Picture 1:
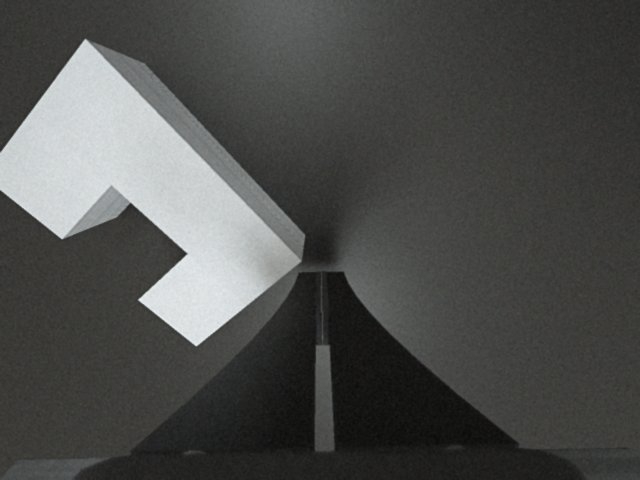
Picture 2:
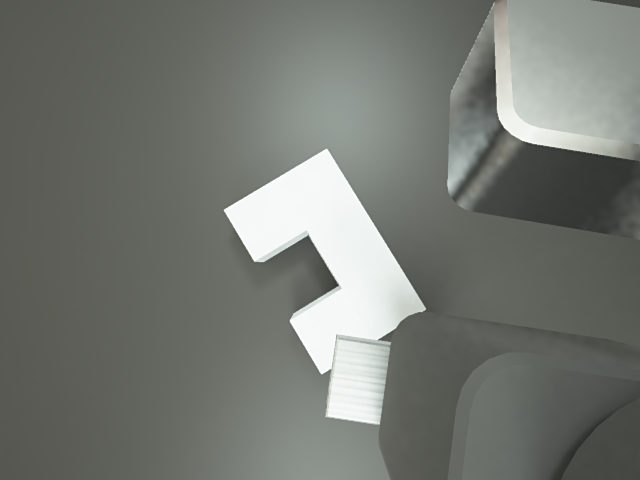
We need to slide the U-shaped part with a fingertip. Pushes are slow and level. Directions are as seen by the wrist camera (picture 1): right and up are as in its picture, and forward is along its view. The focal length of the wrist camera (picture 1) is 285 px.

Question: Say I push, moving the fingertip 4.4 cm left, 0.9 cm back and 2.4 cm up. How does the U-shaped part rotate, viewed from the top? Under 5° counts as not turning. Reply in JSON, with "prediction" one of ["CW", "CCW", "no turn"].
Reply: {"prediction": "no turn"}

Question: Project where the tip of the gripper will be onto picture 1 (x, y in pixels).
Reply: (198, 227)

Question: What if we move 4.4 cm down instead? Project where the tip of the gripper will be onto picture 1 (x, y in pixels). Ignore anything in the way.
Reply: (321, 402)
